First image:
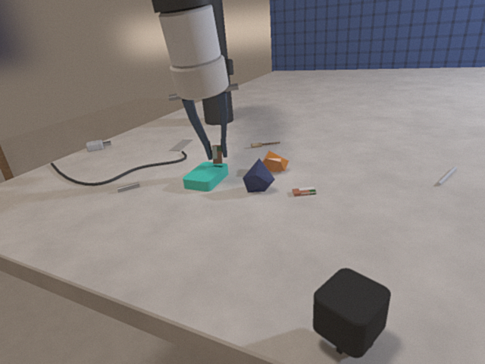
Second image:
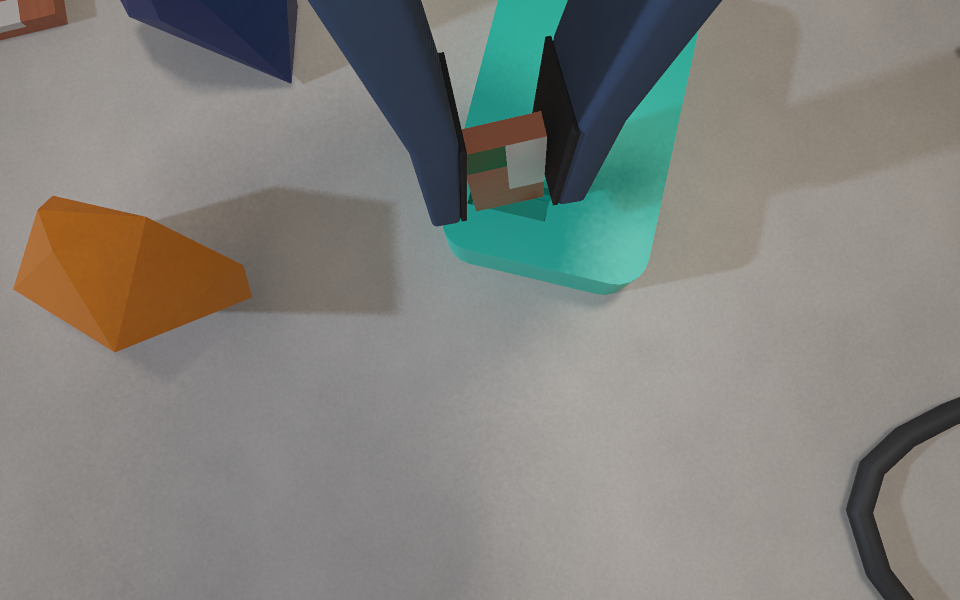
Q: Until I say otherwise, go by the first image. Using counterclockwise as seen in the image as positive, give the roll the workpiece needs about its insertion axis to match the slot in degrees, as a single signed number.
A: -25.6

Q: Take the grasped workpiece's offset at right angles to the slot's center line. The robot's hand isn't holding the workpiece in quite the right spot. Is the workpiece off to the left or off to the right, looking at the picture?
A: It's off to the right.

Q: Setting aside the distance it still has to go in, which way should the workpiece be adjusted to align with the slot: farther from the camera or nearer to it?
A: Nearer

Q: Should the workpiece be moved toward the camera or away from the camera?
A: toward the camera

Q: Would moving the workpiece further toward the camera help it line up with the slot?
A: Yes

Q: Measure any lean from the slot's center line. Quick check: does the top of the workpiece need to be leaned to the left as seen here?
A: Yes.

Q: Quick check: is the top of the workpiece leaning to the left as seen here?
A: No.

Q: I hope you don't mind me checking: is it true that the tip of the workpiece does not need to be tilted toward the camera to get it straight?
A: No
